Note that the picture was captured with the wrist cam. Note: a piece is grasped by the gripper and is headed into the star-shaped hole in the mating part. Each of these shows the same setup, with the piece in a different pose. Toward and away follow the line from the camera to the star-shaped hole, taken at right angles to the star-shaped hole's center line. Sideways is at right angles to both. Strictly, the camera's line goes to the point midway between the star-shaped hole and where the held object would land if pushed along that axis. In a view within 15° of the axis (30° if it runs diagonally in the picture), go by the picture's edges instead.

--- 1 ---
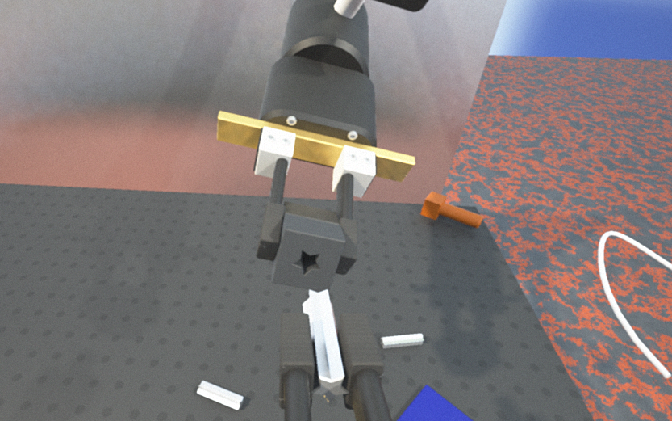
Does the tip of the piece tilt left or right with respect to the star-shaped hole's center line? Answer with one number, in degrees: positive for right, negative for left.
0

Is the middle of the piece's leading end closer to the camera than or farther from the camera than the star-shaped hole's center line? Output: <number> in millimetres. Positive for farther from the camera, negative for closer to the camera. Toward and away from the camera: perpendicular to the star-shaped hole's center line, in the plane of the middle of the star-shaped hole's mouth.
-0.4

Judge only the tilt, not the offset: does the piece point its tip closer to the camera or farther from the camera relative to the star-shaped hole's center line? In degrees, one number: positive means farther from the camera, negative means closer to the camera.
0

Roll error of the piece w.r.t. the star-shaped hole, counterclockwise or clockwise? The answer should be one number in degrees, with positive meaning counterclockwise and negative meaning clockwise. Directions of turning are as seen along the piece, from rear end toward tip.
12
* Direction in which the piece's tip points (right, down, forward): [-0.01, -0.45, 0.89]

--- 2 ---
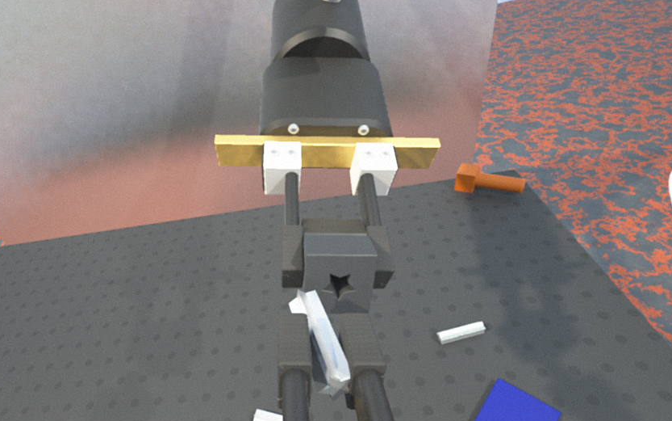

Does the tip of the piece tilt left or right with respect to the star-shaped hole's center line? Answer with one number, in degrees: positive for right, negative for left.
-10

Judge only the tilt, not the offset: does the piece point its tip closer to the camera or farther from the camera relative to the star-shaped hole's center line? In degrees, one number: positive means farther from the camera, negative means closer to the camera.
-2

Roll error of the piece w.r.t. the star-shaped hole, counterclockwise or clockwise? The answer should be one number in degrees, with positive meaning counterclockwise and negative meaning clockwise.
-10
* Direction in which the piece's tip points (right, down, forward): [-0.19, -0.45, 0.88]

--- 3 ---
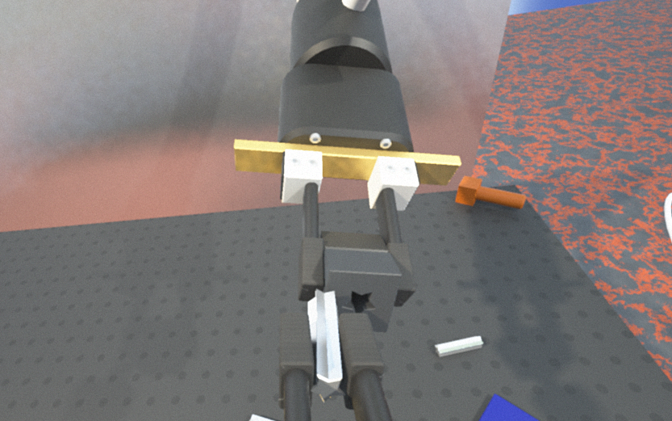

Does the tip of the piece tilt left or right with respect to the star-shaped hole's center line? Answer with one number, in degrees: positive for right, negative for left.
4

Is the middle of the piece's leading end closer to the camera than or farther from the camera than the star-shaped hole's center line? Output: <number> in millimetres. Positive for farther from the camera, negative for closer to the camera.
-7.3

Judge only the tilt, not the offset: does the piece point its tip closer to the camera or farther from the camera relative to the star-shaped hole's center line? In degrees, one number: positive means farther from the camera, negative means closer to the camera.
1

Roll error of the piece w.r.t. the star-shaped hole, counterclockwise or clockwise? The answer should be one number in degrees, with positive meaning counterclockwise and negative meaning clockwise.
-2
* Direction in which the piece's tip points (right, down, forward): [0.06, -0.44, 0.89]

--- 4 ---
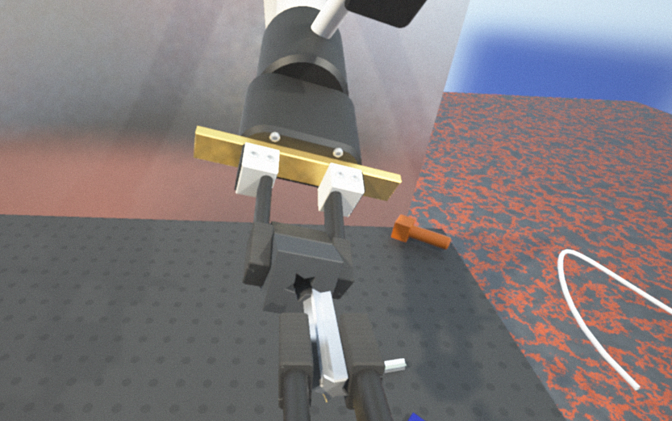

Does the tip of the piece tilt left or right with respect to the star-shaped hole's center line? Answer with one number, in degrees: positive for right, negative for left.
7

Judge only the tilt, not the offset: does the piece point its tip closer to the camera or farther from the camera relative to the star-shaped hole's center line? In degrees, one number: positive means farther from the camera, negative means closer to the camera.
-2

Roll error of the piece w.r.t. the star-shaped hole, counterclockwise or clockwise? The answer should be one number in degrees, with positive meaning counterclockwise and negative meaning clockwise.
3
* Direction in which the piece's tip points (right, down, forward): [-0.01, -0.45, 0.89]

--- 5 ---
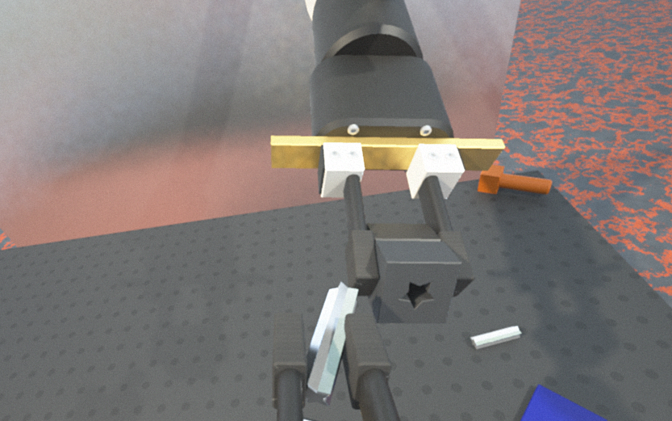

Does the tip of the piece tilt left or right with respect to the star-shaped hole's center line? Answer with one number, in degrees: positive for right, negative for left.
24

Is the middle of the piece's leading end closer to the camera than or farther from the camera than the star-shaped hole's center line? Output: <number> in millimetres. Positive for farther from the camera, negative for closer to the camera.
-13.8

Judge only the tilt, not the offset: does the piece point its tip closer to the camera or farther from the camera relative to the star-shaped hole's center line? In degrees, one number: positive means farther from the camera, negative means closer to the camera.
-4

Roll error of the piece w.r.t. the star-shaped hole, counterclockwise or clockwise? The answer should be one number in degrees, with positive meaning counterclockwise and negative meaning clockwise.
-17
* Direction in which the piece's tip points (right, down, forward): [0.33, -0.61, 0.72]

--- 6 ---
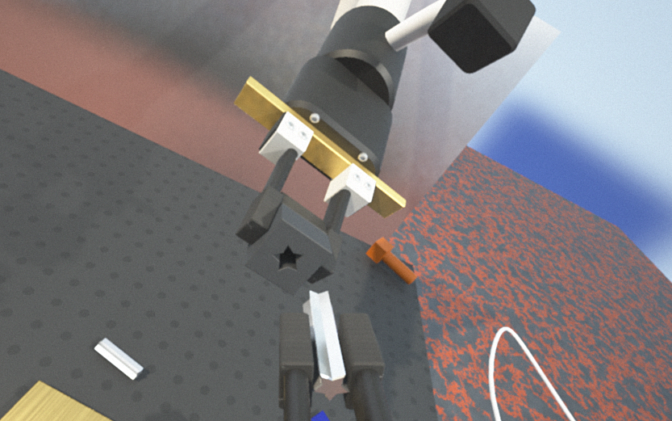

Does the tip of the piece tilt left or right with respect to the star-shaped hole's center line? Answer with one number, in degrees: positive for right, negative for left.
0

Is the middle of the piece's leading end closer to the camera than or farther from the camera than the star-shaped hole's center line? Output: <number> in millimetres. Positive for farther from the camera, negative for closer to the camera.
4.4

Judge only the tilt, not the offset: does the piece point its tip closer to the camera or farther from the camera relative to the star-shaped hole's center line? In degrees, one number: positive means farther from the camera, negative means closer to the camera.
2
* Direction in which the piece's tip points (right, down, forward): [-0.01, -0.42, 0.91]

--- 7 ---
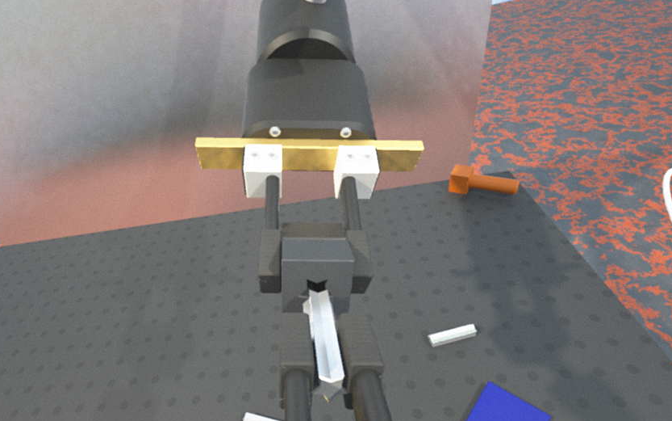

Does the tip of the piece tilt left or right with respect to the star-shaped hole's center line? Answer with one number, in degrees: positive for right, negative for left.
0

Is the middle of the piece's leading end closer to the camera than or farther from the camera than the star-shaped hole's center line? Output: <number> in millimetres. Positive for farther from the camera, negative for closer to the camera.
0.0

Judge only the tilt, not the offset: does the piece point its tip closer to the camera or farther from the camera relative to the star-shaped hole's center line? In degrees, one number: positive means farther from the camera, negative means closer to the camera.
0

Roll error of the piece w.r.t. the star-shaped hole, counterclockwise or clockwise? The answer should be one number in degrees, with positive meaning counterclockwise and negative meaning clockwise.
0
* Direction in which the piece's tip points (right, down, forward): [-0.01, -0.45, 0.89]

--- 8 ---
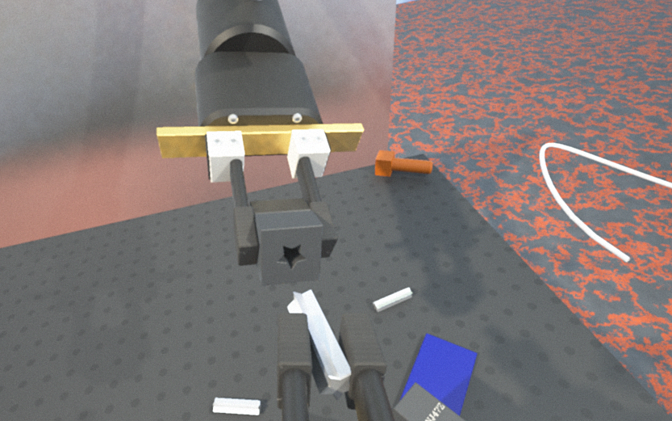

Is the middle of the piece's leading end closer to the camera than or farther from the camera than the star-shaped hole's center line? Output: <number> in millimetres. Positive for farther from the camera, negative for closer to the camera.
1.7

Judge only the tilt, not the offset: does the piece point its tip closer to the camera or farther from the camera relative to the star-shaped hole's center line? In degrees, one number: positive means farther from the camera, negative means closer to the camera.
1

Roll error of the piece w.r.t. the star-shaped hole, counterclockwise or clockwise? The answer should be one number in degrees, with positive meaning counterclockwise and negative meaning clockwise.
0
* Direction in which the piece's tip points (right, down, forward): [-0.22, -0.43, 0.88]
